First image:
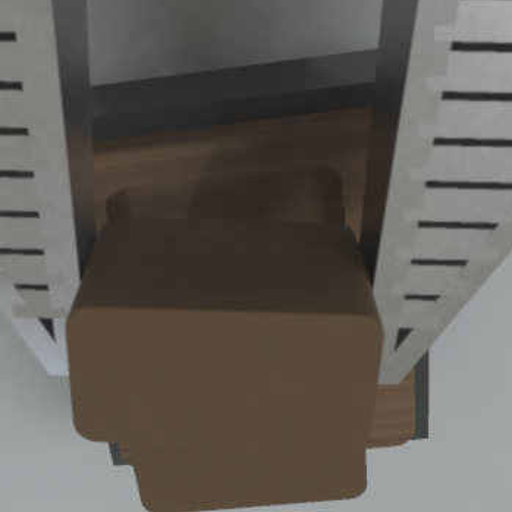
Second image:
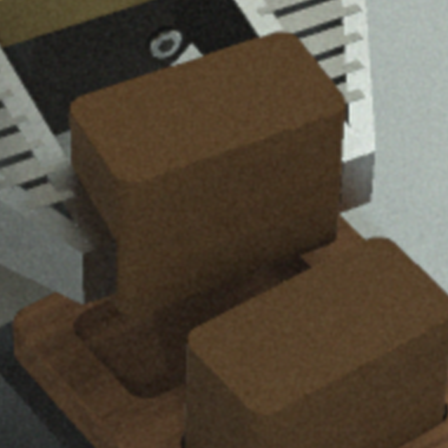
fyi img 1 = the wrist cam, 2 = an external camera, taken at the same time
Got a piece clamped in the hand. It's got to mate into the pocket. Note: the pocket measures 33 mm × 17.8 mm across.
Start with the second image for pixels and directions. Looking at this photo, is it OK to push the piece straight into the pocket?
Not yet. Roll the piece 8° counterclockwise, as seen from its tail end. Then push it straight in.

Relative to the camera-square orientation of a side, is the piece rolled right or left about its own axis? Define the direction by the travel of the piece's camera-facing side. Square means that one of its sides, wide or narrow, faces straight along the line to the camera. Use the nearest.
right
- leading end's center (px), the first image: [226, 281]
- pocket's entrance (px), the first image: [228, 237]
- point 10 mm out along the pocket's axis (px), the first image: [227, 268]
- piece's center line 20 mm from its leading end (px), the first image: [223, 363]
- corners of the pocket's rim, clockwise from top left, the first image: [101, 191], [342, 163], [348, 281], [125, 305]
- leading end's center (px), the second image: [206, 237]
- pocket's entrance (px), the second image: [204, 310]
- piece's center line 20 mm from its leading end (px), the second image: [207, 125]
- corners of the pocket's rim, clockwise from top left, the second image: [64, 321], [265, 220], [343, 299], [140, 405]
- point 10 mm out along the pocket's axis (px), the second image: [206, 258]
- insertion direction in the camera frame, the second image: [-0.04, 0.67, 0.74]
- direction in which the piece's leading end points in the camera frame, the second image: [-0.03, 0.67, 0.74]
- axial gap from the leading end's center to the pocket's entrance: 13.9 mm
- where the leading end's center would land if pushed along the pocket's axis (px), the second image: [204, 310]
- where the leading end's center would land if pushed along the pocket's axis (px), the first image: [227, 237]
